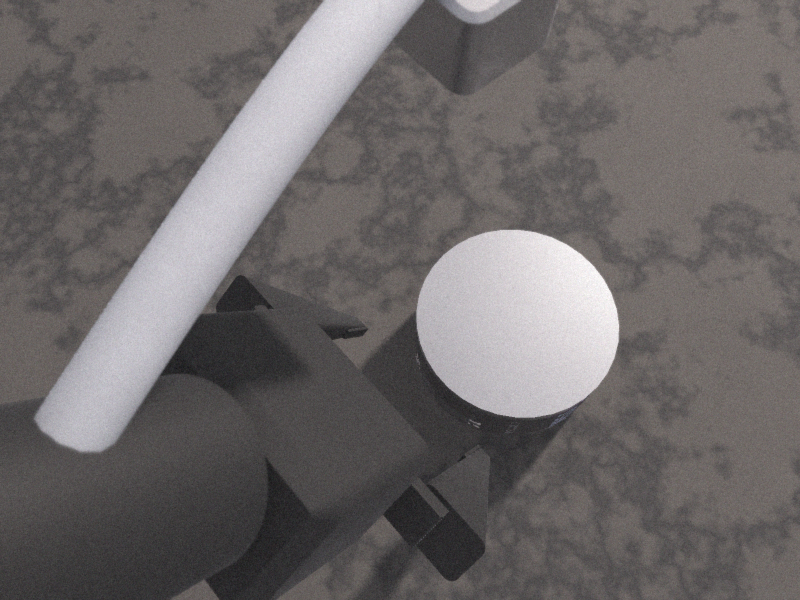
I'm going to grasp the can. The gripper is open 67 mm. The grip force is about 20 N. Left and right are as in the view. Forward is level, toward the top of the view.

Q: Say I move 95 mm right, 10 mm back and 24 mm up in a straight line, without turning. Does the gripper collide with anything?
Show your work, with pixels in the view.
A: Path of the gripper's tip: (418, 388) to (671, 395)
Height above the table: 25 mm to 49 mm
After 22 mm, a finger hits the can at (417, 329).
Answer: Yes
